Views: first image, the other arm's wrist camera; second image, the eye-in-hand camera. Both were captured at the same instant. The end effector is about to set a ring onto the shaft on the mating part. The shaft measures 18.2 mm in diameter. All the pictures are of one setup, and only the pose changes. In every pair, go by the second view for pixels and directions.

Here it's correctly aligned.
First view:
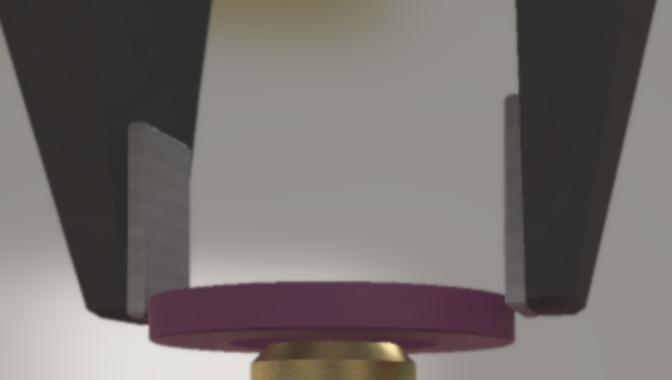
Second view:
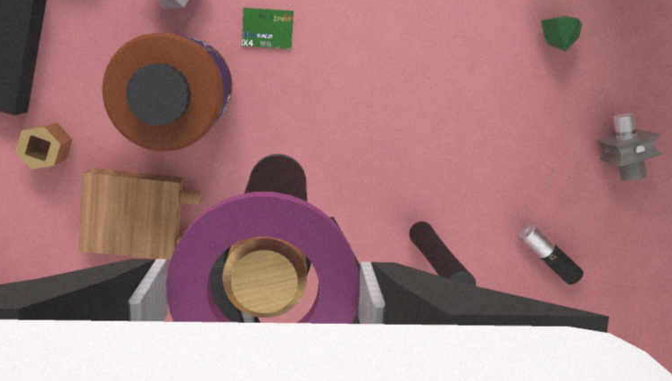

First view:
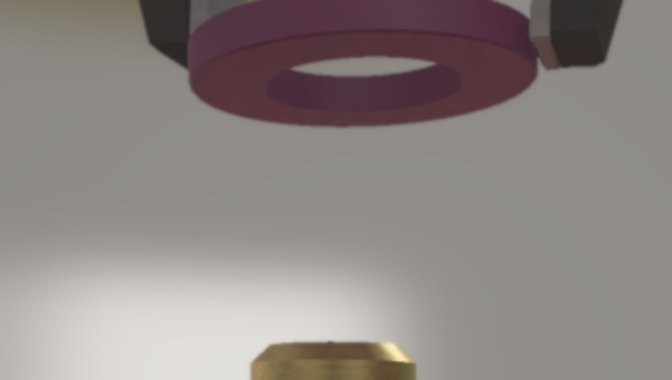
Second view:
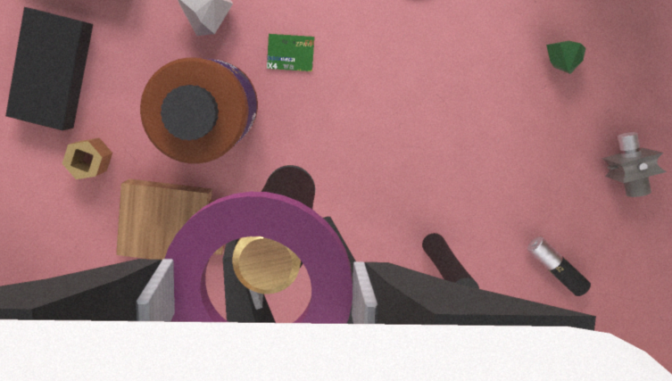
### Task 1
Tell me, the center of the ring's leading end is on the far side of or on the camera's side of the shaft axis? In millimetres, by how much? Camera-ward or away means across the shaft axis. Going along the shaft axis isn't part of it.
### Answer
camera's side, 6 mm
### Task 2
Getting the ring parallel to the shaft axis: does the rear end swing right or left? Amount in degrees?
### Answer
right, 1.1 degrees
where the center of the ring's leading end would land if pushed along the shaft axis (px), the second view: [272, 242]
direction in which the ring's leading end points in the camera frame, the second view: [0.08, -0.19, 0.98]
